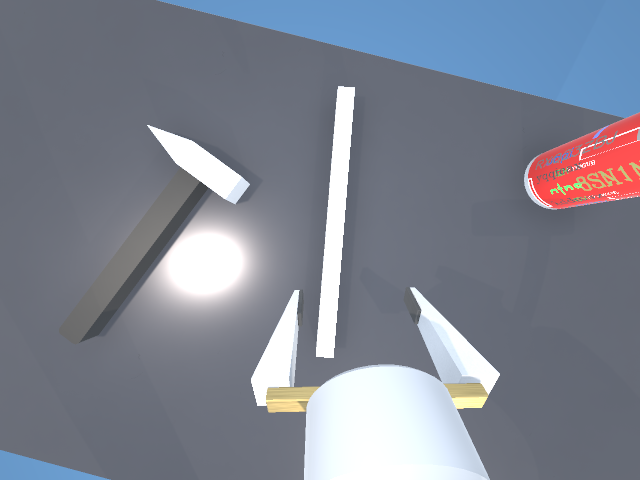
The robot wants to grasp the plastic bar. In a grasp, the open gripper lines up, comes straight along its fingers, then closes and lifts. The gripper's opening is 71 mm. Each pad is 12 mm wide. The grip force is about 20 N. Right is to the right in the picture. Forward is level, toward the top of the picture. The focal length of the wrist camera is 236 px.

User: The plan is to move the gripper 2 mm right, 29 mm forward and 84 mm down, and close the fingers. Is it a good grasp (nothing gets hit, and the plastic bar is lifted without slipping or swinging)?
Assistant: Yes
